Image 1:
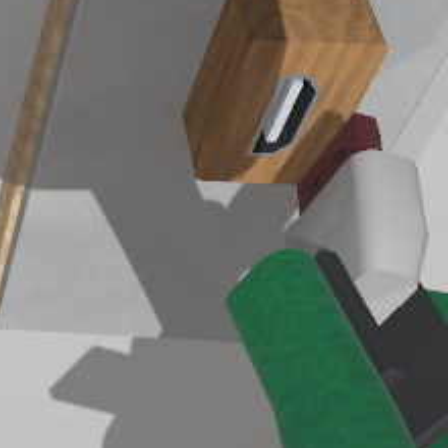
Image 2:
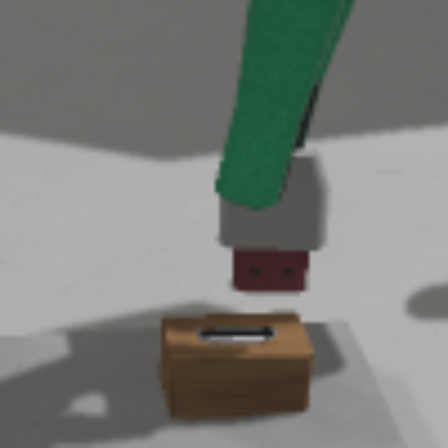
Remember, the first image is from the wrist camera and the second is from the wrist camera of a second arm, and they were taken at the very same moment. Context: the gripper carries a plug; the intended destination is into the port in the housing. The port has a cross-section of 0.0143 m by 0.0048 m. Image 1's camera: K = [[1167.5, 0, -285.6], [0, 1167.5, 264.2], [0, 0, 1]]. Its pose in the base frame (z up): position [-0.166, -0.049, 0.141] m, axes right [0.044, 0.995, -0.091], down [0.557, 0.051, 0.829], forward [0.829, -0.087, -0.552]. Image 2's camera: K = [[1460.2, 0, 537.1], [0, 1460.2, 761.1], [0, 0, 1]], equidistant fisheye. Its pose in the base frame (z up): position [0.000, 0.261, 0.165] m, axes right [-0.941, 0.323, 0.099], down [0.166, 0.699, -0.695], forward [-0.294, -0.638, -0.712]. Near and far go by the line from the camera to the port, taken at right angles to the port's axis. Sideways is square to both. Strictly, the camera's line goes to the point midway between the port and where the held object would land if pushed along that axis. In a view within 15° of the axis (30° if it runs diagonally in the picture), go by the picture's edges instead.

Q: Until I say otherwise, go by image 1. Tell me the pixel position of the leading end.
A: x=341, y=152

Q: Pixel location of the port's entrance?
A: x=285, y=117

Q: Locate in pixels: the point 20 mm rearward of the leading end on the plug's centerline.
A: x=354, y=269

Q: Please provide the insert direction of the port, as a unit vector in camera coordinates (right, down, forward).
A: [0.09, -0.78, 0.62]

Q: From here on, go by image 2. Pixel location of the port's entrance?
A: x=236, y=335

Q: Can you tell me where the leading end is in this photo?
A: x=269, y=289

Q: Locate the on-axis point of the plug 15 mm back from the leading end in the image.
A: x=273, y=212

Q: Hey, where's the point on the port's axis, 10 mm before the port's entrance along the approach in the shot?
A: x=240, y=288

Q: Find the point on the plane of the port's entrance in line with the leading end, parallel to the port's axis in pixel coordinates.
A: x=264, y=342

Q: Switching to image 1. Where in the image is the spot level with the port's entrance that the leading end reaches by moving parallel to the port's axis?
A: x=321, y=92

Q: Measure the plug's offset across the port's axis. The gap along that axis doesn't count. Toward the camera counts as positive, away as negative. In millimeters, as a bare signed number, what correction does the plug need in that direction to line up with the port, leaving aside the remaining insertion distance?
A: -2.6

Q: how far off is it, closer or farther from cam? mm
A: closer, 2.6 mm

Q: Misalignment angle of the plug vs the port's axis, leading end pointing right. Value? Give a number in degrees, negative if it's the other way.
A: 7

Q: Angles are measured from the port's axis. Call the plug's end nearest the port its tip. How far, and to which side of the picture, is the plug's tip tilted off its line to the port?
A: 7° to the right

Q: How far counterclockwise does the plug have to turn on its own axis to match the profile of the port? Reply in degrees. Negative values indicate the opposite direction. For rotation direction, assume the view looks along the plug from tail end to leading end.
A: 9

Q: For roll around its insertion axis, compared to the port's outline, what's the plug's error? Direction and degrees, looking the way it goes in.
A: Clockwise 9°
